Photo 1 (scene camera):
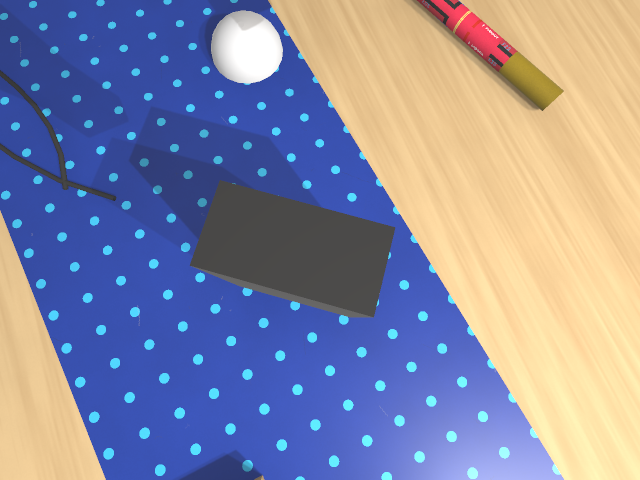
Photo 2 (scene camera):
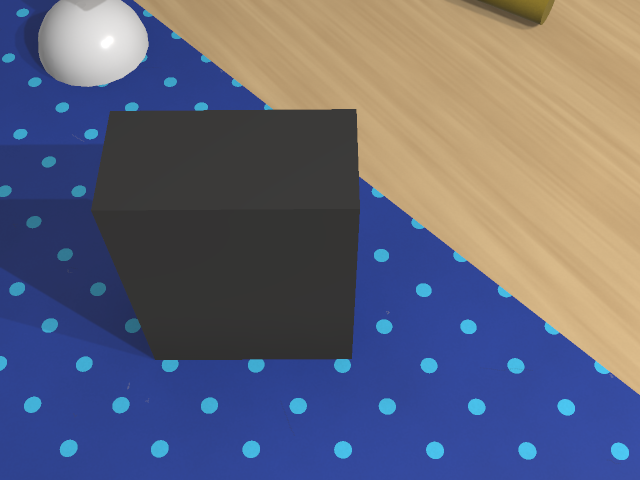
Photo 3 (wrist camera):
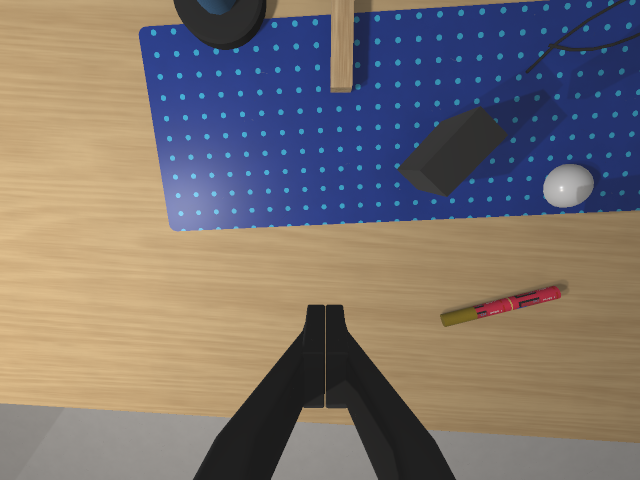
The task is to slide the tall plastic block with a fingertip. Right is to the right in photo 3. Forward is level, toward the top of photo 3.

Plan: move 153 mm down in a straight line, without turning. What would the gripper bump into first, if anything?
Nothing
